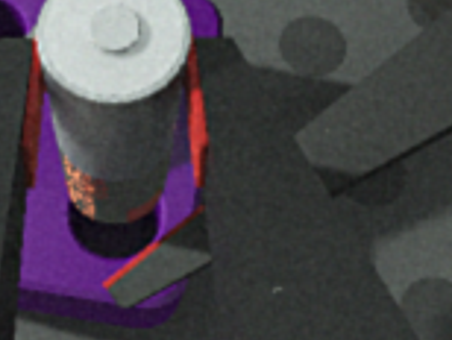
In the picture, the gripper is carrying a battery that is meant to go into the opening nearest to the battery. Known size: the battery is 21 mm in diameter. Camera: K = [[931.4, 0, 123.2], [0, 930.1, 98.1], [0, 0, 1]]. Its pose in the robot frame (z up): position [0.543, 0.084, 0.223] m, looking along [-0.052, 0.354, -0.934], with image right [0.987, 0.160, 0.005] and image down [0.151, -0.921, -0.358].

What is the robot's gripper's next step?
It's lined up and straight, so slide it straight in.
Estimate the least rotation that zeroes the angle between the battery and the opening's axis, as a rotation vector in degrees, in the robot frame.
[0, 0, 0]
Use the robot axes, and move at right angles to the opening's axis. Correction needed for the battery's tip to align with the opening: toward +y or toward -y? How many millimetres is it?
0.0 mm
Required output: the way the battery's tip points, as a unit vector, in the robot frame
[0.00, 0.00, -1.00]
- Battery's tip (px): x=116, y=174
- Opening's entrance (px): x=116, y=213
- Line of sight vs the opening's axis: 14 degrees
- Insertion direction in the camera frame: [-0.01, 0.36, 0.93]
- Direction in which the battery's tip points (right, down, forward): [0.00, 0.35, 0.94]
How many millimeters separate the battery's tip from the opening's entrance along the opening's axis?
Can't tell exactly when looking along the axis: about 27 to 51 mm. A side view would settle it.
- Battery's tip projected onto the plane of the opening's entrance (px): x=116, y=213
